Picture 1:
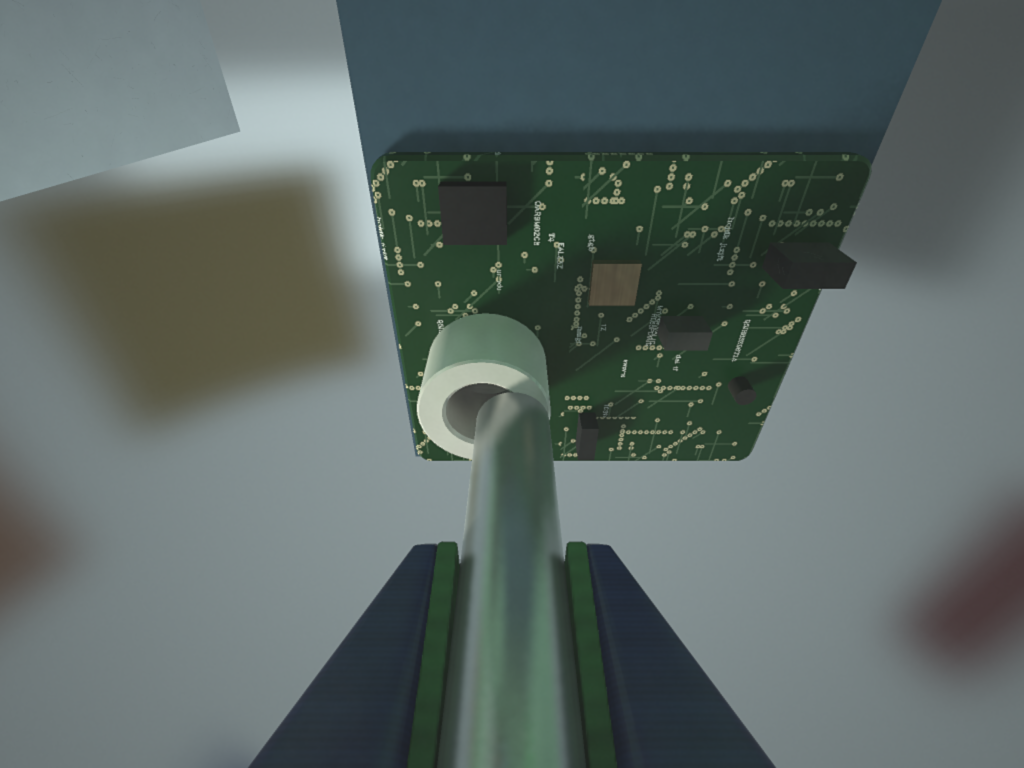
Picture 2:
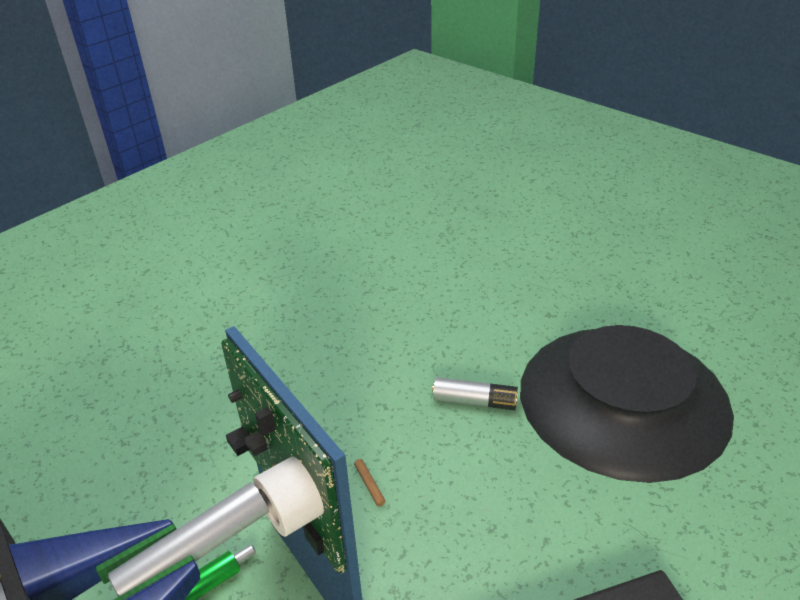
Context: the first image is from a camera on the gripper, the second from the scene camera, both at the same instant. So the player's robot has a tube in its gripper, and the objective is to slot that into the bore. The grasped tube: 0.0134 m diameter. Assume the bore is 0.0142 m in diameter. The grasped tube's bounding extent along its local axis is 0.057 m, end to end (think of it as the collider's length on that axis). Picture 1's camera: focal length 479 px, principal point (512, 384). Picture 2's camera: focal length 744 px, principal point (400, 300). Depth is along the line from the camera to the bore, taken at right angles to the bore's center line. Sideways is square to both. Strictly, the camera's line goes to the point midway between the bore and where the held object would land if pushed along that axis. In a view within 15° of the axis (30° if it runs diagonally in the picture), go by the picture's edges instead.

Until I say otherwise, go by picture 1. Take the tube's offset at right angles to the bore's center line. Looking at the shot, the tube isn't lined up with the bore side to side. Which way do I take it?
Left
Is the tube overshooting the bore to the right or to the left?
right
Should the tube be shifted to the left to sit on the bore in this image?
Yes
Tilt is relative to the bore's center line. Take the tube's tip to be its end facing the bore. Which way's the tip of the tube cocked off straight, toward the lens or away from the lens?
Away
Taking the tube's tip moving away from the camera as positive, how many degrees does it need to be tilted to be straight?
-6°
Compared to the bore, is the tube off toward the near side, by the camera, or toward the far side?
Toward the far side, 1 mm.
